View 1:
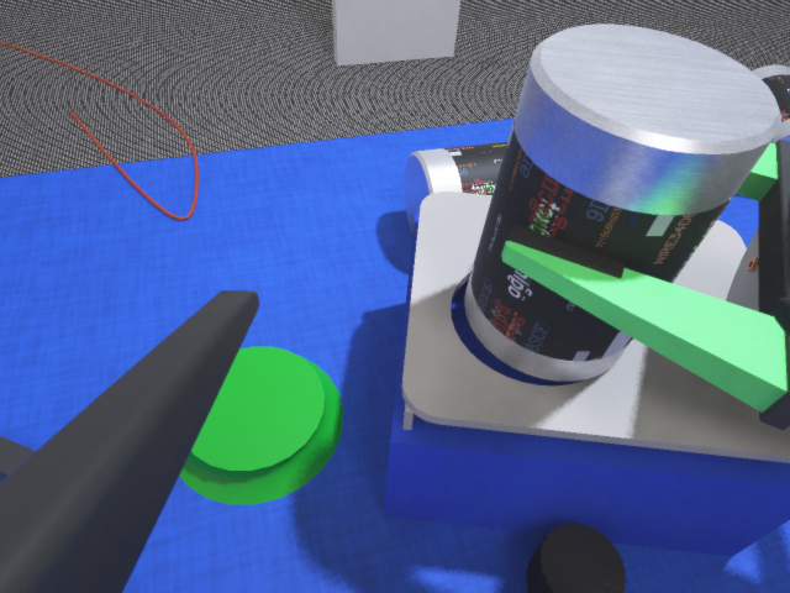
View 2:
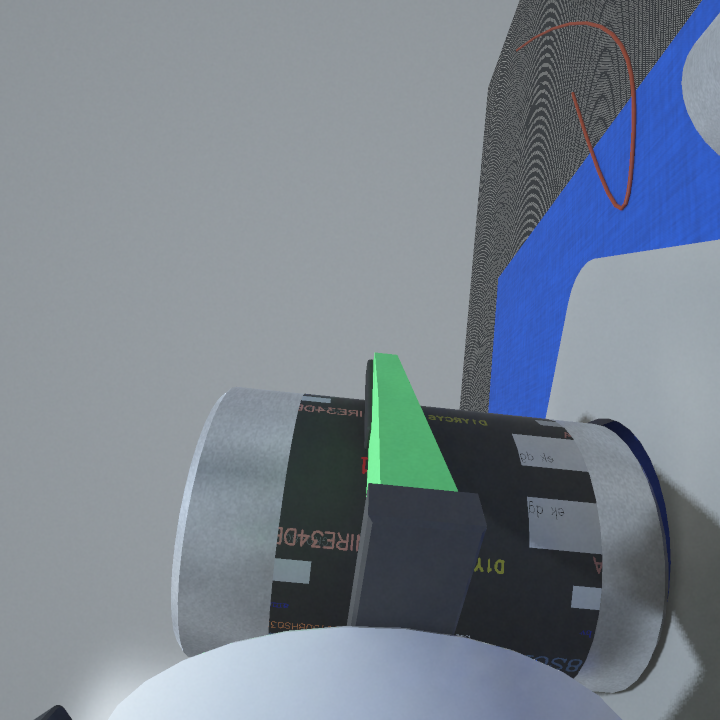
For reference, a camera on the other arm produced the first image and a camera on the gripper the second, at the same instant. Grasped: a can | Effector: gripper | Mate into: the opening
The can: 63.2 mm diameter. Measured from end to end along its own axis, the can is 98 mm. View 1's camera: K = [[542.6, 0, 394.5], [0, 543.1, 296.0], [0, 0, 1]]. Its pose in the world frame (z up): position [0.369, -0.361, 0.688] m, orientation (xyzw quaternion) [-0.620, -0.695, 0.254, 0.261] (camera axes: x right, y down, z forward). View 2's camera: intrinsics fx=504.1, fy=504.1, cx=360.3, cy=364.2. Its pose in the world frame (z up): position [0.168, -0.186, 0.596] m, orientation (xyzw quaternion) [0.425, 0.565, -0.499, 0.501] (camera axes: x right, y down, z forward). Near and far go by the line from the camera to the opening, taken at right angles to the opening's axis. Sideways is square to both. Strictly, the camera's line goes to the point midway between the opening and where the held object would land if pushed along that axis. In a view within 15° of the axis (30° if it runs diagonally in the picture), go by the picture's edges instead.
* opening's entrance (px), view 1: (533, 315)
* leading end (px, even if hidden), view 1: (543, 314)
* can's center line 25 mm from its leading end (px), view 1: (564, 270)
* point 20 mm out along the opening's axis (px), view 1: (545, 280)
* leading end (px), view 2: (593, 547)
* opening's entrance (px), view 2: (593, 540)
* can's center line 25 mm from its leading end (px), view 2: (497, 538)
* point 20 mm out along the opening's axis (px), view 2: (518, 530)
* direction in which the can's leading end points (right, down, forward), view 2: [0.99, 0.11, 0.04]
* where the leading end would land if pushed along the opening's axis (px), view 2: (599, 548)
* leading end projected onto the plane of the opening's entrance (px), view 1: (542, 317)
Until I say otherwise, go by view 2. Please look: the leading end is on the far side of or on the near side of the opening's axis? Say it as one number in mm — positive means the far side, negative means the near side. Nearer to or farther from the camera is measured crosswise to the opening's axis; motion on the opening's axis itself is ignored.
-3.4
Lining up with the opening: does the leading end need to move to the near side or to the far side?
far side
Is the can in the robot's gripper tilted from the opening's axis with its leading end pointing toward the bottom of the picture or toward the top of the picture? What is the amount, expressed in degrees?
2° up
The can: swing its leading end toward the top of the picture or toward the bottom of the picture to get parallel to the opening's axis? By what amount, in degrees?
2° down
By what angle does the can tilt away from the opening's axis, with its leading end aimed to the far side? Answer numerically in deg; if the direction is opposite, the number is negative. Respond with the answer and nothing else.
+1
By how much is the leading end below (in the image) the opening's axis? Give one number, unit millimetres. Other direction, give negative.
+1.7
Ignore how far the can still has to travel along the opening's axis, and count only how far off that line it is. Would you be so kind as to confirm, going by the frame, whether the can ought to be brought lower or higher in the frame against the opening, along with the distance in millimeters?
Higher, 1.7 mm
